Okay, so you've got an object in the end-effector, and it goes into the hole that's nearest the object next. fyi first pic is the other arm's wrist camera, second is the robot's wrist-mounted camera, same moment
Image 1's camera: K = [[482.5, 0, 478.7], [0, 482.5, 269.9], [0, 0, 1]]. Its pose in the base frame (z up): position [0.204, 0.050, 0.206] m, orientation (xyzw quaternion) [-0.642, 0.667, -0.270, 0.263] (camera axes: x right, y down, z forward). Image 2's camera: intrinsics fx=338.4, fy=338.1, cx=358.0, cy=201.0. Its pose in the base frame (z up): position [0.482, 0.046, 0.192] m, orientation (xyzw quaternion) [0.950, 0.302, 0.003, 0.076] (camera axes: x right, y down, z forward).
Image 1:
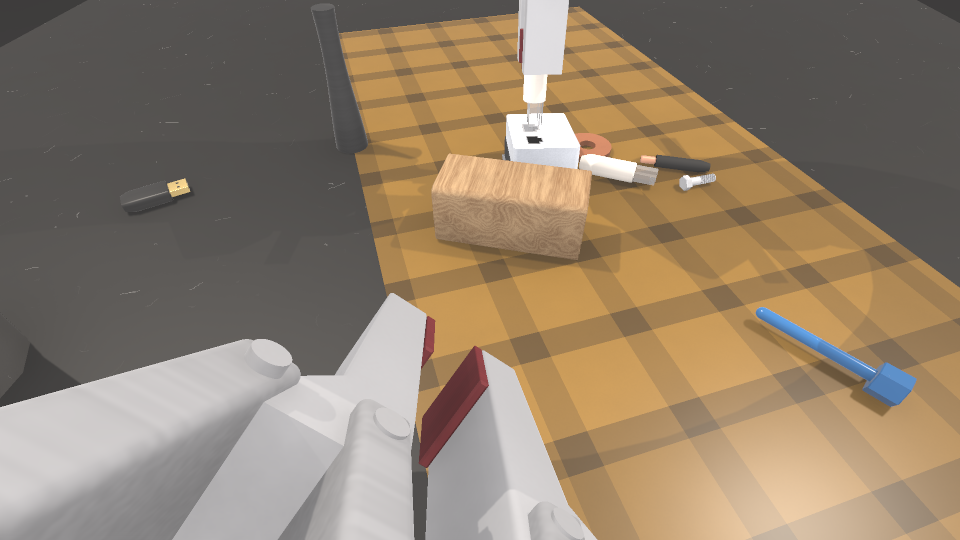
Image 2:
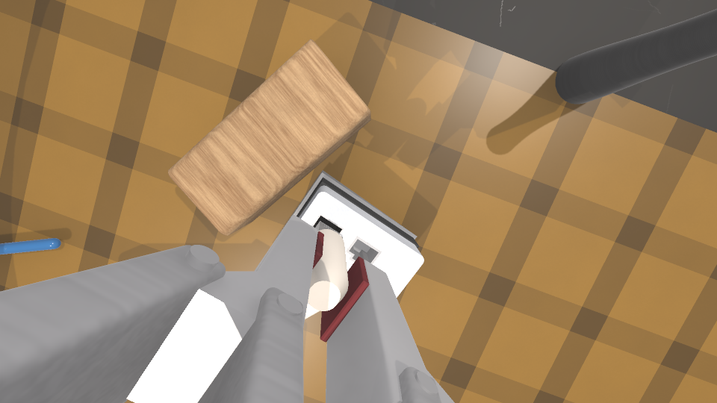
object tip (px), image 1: (532, 123)
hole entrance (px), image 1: (533, 139)
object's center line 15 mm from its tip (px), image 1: (534, 100)
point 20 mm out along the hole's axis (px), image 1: (534, 109)
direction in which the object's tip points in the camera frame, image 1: [0.01, 0.79, 0.61]
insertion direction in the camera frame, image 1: [0.01, 0.79, 0.61]
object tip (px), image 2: (327, 233)
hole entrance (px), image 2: (327, 228)
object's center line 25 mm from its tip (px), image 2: (325, 255)
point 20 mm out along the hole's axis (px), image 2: (326, 243)
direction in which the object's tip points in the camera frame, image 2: [-0.07, -0.22, 0.97]
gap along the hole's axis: 11.0 mm
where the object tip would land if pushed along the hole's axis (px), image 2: (327, 226)
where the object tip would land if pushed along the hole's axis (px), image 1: (531, 140)
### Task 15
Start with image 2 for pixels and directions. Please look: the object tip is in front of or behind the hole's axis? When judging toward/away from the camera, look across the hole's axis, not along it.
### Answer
in front
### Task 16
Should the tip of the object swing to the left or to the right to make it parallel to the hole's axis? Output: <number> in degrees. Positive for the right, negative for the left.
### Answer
0
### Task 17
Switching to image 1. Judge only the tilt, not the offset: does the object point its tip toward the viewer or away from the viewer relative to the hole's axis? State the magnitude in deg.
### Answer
0 degrees
